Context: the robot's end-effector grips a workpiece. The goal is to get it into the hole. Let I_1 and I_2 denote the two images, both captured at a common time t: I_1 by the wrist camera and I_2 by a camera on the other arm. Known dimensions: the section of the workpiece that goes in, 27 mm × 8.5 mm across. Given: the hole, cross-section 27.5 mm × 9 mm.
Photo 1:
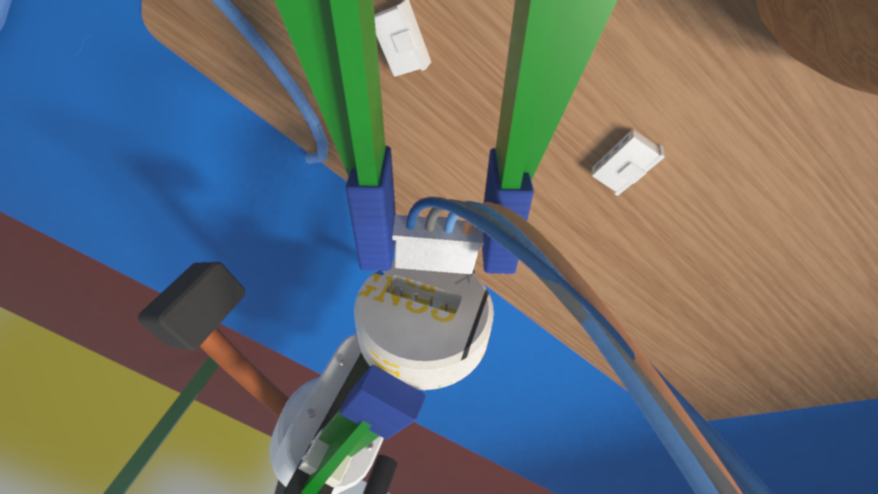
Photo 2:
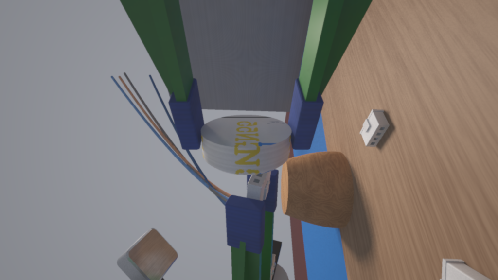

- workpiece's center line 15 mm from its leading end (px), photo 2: (258, 191)
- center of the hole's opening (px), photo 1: (423, 293)
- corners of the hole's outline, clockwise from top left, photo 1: (394, 274), (463, 295), (455, 314), (384, 291)
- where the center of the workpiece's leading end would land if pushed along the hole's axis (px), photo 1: (432, 284)

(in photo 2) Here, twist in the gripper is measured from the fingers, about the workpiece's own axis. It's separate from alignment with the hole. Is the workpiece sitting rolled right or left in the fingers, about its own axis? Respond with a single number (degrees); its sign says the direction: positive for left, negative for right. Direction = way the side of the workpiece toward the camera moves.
0
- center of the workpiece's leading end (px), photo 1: (433, 261)
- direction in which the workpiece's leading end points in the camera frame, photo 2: [0.07, -0.87, -0.49]

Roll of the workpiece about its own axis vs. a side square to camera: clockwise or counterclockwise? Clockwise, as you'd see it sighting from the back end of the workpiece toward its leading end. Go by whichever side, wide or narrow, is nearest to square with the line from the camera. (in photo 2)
counterclockwise

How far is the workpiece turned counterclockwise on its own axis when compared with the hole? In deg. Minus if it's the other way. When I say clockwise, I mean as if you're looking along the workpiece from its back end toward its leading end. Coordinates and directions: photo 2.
19

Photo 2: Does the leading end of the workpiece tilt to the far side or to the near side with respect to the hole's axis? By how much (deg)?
near side, 5 degrees
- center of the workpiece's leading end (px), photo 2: (260, 172)
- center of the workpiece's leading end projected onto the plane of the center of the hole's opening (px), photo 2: (261, 153)

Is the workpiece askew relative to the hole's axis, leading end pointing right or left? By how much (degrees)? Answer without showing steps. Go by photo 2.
right, 4 degrees

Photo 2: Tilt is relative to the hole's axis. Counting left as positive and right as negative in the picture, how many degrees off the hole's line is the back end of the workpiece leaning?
4°
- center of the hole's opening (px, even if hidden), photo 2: (252, 154)
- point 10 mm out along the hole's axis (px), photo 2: (252, 169)
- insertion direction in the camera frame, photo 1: [-0.04, 0.70, 0.72]

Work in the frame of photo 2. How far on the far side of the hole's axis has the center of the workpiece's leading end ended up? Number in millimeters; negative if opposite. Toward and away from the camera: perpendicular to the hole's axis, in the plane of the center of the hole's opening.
1.7

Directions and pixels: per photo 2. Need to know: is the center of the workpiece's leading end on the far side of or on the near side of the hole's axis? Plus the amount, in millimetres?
far side, 1.7 mm
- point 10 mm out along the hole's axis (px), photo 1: (424, 276)
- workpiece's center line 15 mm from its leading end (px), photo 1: (438, 233)

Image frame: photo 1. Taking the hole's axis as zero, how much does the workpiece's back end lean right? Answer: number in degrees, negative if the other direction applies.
3

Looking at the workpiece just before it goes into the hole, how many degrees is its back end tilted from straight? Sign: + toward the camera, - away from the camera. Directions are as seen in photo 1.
+6°
